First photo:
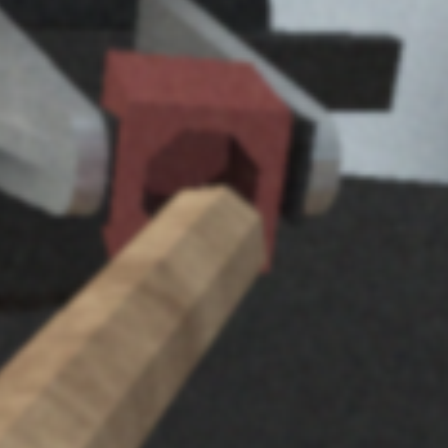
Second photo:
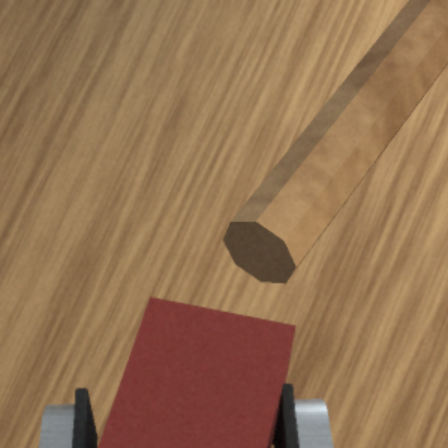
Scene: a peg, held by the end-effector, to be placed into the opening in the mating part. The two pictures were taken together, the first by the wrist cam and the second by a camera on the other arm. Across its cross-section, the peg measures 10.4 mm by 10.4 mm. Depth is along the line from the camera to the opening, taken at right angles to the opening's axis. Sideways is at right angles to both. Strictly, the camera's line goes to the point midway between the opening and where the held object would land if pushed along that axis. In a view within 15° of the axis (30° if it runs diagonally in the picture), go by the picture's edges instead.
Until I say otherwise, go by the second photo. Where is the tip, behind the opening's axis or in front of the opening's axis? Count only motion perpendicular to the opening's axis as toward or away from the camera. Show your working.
The second photo: tip at (258, 253), opening at (220, 353)
The first photo: tip at (210, 244), opening at (200, 188)
Let g be the gap along the axis, d the offset away from the second photo's camera, and s the offset to the right in the second photo
s ≈ 1.2 mm
In the second photo it looks 13.9 mm out along the axis: 0.83 g - 0.55 d = 13.9
In the first photo it looks 5.0 mm out along the axis: 0.27 g + 0.86 d - 0.43 s = 5.0
Solving: g = 17.4 mm, d = 1.0 mm
Answer: Behind
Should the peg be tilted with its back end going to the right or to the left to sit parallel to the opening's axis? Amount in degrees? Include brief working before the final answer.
Tip at (258, 253)
50 mm back along its center line: (425, 36)
If it were straight, that would be at (325, 15)
The difference has a component of 101.0 px to the right
At about 6.45 px/mm, that's 101.0 / 6.45 = 15.7 mm
Its back end leans asin(15.7 / 50) = 18° that way, so its tip points to the left
Answer: 18° left
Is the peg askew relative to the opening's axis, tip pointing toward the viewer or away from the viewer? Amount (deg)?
3° away
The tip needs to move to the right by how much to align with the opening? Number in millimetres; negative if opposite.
-1.2
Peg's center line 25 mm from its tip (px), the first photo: (153, 312)
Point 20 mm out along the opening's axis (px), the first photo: (227, 241)
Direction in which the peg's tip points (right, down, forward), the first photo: [0.30, -0.39, 0.87]
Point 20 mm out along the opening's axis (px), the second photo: (255, 230)
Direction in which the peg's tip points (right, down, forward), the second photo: [-0.55, 0.74, -0.37]
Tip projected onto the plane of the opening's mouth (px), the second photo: (228, 359)
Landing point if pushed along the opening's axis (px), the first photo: (188, 198)
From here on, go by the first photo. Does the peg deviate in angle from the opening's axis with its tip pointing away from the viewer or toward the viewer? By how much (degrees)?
11° away
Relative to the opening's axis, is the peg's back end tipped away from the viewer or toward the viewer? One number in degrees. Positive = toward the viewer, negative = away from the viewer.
11
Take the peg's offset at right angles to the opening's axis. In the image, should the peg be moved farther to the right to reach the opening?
Yes
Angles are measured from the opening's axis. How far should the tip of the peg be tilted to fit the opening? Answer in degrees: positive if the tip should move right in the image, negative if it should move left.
-15°
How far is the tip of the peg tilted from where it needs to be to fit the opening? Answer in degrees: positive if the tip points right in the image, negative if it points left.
+15°
